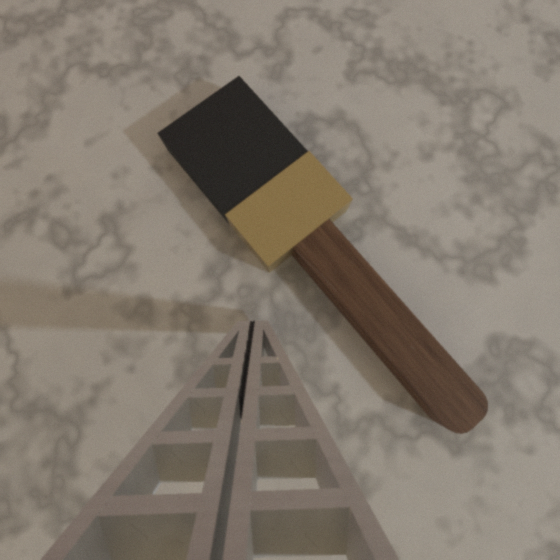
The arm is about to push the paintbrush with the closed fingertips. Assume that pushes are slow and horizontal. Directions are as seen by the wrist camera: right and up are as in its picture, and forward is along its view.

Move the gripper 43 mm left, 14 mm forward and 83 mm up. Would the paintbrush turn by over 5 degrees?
No.
